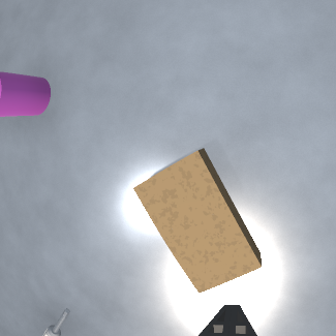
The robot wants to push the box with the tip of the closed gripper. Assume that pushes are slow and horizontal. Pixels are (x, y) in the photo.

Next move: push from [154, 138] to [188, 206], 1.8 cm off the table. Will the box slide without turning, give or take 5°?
Yes
